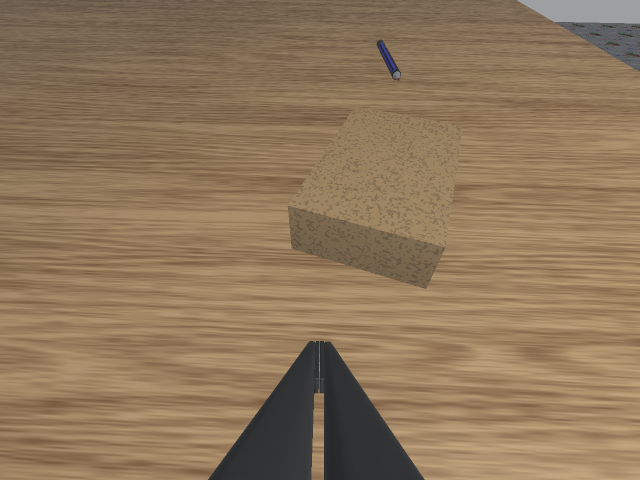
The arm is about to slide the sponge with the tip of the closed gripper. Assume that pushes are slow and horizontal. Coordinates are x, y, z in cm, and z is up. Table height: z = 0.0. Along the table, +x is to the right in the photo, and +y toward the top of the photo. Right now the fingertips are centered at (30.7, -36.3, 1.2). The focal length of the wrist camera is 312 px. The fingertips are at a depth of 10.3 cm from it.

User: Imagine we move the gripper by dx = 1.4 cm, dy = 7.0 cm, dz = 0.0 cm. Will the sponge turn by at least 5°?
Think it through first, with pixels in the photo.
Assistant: The push goes from (319, 346) to (348, 206).
In the photo, it goes mostly up.
The center of mass is at (384, 182).
The push's line passes left of the center of mass.
Pushing up, left of the center of mass, turns it clockwise.
Answer: Yes.

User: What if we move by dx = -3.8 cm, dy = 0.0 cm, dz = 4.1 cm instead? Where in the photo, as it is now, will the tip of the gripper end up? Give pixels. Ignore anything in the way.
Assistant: (156, 273)
